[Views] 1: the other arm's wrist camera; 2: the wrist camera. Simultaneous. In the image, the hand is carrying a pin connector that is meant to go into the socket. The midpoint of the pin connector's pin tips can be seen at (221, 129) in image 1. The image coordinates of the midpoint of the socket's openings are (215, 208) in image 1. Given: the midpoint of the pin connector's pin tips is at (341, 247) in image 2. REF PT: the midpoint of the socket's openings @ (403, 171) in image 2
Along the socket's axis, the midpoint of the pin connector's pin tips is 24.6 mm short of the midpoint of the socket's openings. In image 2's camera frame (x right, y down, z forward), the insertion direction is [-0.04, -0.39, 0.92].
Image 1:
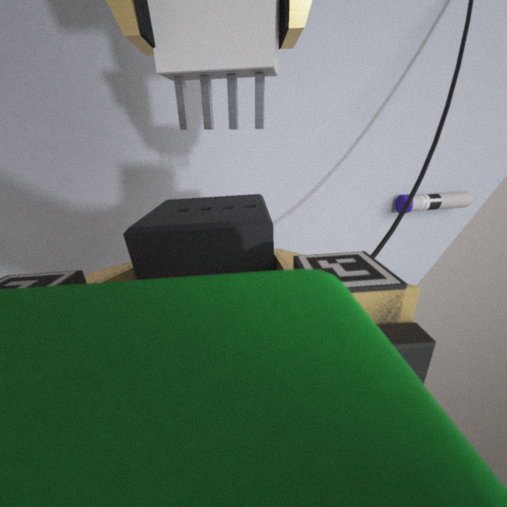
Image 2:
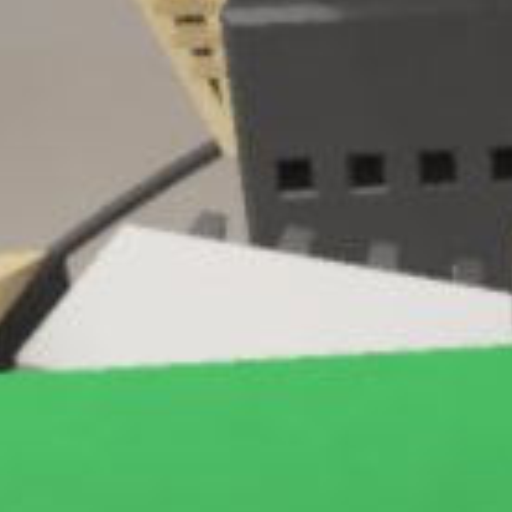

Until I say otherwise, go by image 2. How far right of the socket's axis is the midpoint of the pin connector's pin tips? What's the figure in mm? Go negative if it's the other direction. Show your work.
Leading end at (341, 247), socket at (403, 171)
Gap along the axis ≈ 24.6 mm
Pushed straight in, it lands at (359, 165)
Its miss has a component of 44.2 px left
Scale that way ≈ 9.01 px/mm
Offset = 44.2 / 9.01 = 4.9 mm
Answer: -4.9

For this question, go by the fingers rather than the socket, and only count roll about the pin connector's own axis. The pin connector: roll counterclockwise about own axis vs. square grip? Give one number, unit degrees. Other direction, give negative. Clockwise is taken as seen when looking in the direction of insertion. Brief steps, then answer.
Across its leading end, its midline runs from (200, 222) to (480, 272)
Square in the fingers, that would run from (201, 252) to (482, 242)
So it's rolled about 13° clockwise
Answer: -13

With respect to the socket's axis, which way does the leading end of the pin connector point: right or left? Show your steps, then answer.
Leading end at (341, 247)
20 mm back along its center line: (307, 342)
If it were straight, that would be at (321, 342)
The difference has a component of 12.9 px left
At about 12.8 px/mm, that's 12.9 / 12.8 = 1.0 mm
Its back end leans asin(1.0 / 20) = 3° that way, so its leading end points right
Answer: right

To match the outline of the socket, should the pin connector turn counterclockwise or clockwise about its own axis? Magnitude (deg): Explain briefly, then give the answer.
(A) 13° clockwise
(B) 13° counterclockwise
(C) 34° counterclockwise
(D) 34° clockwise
Across its leading end, its midline runs from (200, 222) to (480, 272)
Matched to the socket, that would run from (201, 252) to (482, 242)
So it's rolled about 13° clockwise
Answer: B
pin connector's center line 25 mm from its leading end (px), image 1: (215, 23)
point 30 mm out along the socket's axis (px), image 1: (203, 110)
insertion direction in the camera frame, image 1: [0.05, 0.90, 0.42]
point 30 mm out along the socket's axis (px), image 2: (391, 277)
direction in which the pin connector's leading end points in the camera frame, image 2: [0.01, -0.39, 0.92]
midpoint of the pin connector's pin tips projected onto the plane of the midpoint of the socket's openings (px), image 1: (229, 207)

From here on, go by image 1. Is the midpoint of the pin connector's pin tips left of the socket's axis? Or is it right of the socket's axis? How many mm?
right, 4.7 mm

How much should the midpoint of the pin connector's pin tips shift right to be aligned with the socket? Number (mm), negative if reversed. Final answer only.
-4.7
